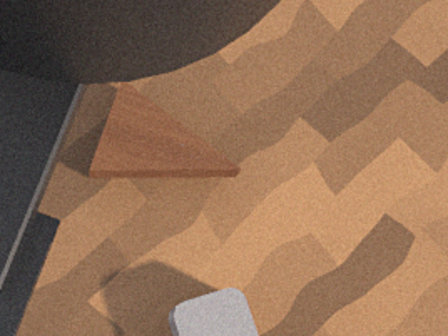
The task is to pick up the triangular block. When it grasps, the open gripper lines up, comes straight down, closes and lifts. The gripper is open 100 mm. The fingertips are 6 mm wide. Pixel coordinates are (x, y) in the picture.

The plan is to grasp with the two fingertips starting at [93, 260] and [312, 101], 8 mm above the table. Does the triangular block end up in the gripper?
Yes.
